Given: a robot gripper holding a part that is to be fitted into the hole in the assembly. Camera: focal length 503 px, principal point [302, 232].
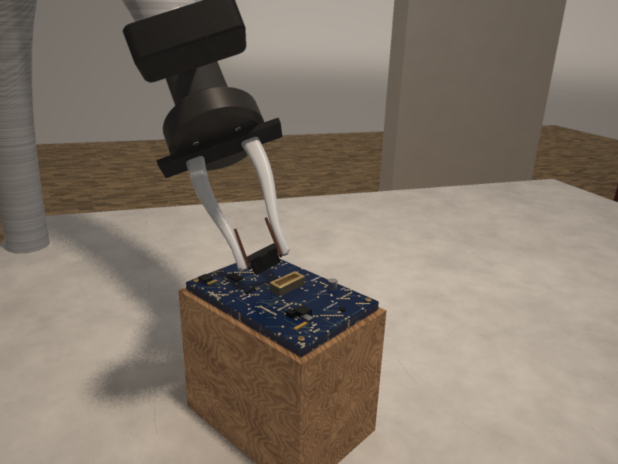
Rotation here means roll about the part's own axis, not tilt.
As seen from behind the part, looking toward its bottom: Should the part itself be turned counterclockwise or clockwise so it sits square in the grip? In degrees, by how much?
10° clockwise
